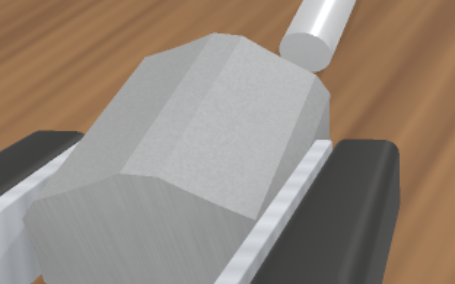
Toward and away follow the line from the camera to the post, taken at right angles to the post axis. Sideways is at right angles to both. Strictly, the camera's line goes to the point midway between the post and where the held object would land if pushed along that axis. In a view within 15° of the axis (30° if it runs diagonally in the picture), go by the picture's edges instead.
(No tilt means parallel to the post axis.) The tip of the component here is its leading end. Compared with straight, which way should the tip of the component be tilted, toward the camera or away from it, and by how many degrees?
Toward the camera, 2°

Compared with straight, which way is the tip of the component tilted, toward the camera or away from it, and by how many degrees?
Away from the camera, 2°

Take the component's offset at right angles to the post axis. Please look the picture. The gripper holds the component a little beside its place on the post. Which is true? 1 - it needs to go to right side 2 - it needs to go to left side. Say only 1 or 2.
1

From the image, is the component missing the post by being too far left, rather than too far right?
Yes
